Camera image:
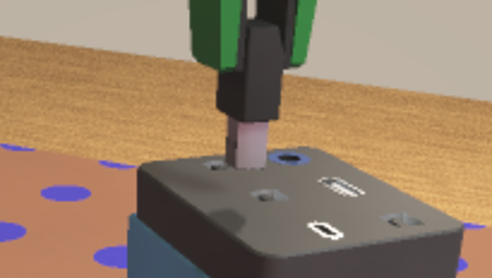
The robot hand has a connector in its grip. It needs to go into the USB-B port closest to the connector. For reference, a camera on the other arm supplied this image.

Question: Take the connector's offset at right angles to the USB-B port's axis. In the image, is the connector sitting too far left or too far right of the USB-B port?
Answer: Left
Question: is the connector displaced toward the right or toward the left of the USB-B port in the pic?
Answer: toward the left
